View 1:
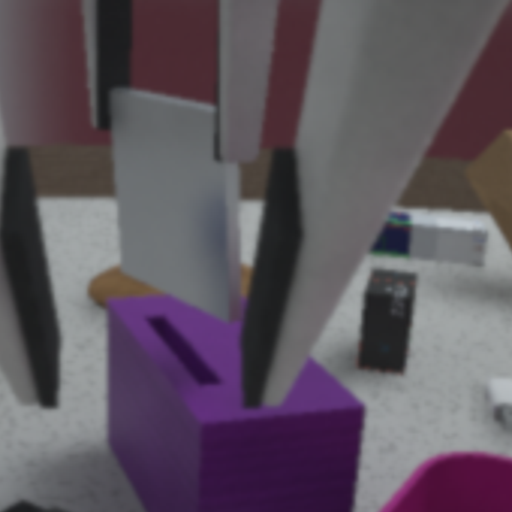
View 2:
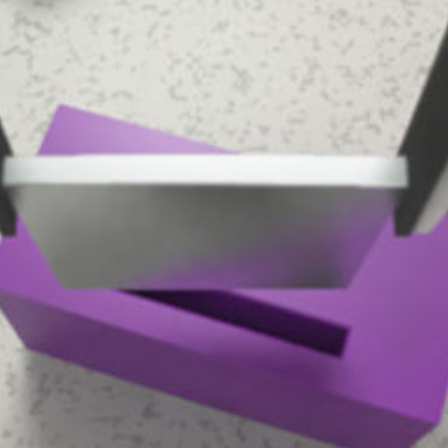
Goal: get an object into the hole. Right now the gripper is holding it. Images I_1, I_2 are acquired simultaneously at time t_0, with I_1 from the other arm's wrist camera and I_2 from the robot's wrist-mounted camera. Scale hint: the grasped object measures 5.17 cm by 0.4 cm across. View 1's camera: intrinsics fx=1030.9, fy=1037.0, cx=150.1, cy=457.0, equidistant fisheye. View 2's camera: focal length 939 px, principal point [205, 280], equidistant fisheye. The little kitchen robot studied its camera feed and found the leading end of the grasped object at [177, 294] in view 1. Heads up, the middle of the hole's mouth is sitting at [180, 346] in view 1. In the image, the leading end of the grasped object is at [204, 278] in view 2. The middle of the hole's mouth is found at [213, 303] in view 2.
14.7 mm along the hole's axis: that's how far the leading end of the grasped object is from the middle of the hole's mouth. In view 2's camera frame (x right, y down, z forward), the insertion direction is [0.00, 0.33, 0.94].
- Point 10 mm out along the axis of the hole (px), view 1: [181, 312]
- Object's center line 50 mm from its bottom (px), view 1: [169, 114]
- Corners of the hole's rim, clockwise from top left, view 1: [143, 316], [163, 314], [223, 382], [200, 384]
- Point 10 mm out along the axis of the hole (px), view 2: [214, 286]
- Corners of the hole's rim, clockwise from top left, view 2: [90, 250], [349, 328], [341, 357], [79, 277]
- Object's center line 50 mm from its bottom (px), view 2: [205, 180]
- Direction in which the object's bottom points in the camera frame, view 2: [0.00, 0.25, 0.97]
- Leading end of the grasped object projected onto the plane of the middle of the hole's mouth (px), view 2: [204, 304]
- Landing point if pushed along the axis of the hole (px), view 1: [176, 345]
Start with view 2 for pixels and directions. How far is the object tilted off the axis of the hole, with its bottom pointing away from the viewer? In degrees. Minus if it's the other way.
+5
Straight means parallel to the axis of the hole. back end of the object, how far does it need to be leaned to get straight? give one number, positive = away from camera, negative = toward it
+5°
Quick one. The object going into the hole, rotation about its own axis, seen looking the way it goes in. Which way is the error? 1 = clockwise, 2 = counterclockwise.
2
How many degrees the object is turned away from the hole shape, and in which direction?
18° counterclockwise
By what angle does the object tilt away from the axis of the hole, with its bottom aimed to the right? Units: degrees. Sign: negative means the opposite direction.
0
